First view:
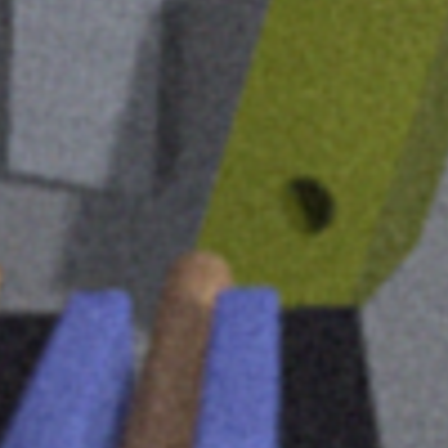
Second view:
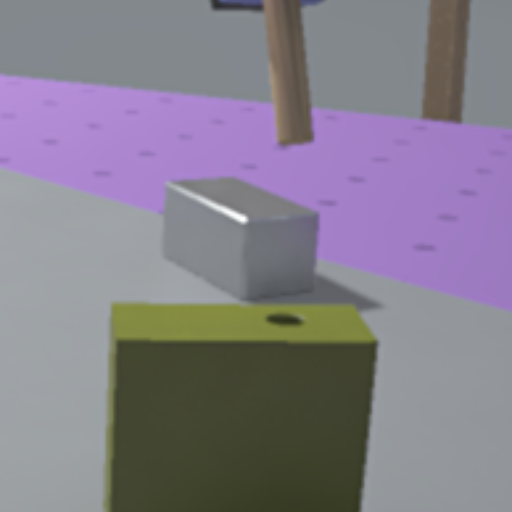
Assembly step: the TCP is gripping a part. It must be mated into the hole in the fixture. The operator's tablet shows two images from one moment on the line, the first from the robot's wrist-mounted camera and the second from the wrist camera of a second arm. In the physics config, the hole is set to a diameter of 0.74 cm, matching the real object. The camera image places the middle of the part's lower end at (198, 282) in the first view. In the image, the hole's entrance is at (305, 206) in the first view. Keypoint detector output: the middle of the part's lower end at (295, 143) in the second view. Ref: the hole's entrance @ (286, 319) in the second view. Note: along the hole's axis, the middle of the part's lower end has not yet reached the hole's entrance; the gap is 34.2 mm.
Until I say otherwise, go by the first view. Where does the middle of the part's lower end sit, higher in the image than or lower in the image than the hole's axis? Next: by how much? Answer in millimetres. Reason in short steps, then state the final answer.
Tip at (198, 282), hole at (305, 206)
Gap along the axis ≈ 34.2 mm
Pushed straight in, it lands at (304, 202)
Its miss has a component of 4.5 px up in the image
Scale that way ≈ 7.71 px/mm
Offset = 4.5 / 7.71 = 0.6 mm
=> higher, 0.6 mm

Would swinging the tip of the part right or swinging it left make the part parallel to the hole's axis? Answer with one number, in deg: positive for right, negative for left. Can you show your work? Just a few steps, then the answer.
Tip at (198, 282)
30 mm back along its center line: (176, 399)
If it were straight, that would be at (58, 387)
The difference has a component of 111.0 px right
At about 11.18 px/mm, that's 111.0 / 11.18 = 9.9 mm
Its rear end leans asin(9.9 / 30) = 19° that way, so its tip points left
=> 19
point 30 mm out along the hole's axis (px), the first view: (214, 276)
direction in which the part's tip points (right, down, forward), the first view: [0.03, -0.14, 0.99]
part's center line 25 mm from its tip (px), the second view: (282, 11)
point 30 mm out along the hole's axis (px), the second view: (296, 165)
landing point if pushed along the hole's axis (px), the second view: (283, 320)
